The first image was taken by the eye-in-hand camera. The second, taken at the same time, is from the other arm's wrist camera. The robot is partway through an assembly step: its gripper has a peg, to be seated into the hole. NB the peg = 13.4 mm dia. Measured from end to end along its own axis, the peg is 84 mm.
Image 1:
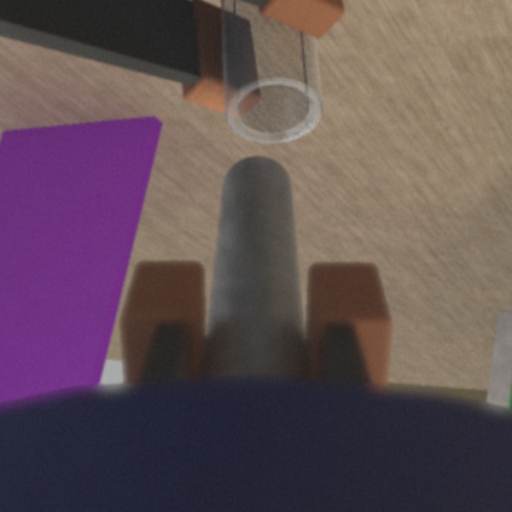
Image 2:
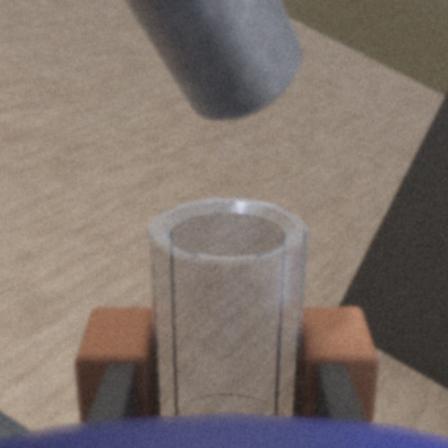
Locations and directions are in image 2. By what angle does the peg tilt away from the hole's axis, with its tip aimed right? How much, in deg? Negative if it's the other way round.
25
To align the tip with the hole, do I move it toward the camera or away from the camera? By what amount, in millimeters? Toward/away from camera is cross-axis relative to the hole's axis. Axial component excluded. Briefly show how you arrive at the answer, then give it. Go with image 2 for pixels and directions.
Image 2: tip at (248, 82), hole at (227, 227)
Image 1: tip at (257, 187), hole at (273, 113)
Let g be the gap along the axis, d the offset away from image 2's camera, and s the offset to the right in image 2
s ≈ 2.3 mm
In image 2 it looks 15.6 mm out along the axis: 0.92 g + 0.4 d = 15.6
In image 1 it looks -4.2 mm across the axis (right is positive): 0.77 d - 0.64 s = -4.2
Solving: g = 18.5 mm, d = -3.5 mm
Answer: Away, 3.5 mm
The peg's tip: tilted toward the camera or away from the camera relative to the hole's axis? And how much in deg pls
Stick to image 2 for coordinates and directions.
Away, 24°
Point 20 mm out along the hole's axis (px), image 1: (279, 193)
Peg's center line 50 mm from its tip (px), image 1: (256, 302)
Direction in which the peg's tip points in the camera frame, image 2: [0.43, 0.50, 0.76]
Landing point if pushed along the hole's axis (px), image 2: (245, 239)
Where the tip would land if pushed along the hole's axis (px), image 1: (253, 113)
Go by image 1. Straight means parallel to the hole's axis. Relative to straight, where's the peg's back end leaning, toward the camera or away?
It's leaning toward the camera.
